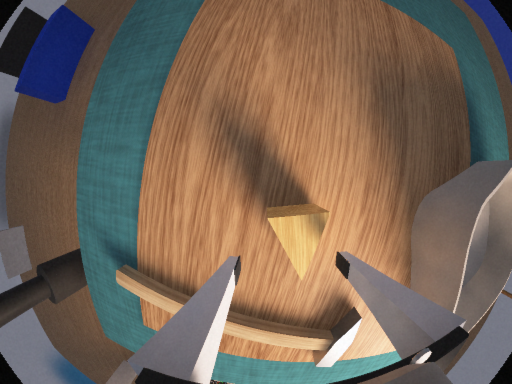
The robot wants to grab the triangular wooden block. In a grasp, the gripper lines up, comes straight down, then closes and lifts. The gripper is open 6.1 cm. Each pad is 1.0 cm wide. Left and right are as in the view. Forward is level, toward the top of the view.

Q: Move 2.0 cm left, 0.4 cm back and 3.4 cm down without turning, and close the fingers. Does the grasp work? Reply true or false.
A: false

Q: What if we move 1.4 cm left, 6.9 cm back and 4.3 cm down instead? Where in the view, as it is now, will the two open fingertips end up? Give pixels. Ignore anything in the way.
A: (233, 304) and (296, 304)

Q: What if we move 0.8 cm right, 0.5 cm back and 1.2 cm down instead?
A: (254, 262) and (339, 257)
